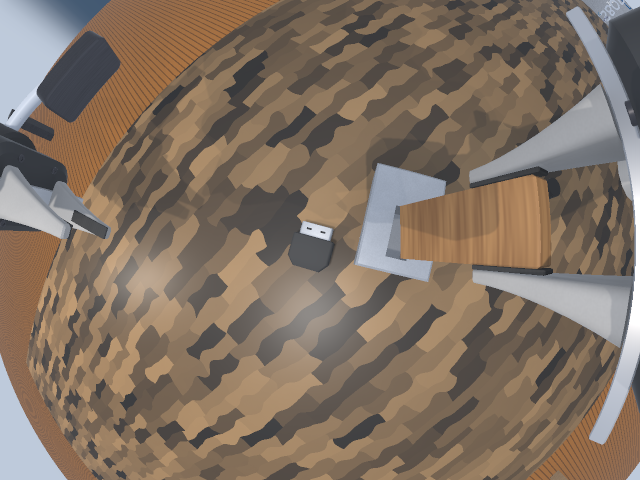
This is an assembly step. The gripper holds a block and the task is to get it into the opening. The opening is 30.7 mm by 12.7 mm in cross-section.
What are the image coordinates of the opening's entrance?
[401, 232]
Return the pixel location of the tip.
[407, 232]
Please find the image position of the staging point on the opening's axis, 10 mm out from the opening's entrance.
[405, 230]
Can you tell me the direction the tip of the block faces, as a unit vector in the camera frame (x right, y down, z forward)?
[-0.26, 0.02, 0.97]
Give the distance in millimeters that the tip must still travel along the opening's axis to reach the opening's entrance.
Unclear from nearly end-on: roughly 1 to 18 mm. A look from the side would help.
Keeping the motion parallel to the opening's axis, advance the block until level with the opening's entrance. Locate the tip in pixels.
[404, 233]
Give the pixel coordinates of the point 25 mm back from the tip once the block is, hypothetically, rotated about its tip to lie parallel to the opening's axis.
[419, 226]
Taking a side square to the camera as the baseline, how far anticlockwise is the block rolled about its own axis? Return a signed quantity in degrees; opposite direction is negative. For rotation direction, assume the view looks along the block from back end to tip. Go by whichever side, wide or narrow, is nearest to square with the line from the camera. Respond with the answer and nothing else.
-4
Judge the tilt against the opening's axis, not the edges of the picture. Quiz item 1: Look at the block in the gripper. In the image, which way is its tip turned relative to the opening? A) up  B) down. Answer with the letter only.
A
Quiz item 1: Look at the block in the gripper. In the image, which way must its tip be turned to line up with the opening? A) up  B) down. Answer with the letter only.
B
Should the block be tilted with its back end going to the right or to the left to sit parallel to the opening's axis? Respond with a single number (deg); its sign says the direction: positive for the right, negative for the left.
-21
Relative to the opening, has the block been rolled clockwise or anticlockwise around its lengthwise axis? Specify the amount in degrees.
Anticlockwise, 15 degrees
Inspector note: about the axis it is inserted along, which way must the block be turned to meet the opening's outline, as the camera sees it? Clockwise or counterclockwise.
clockwise
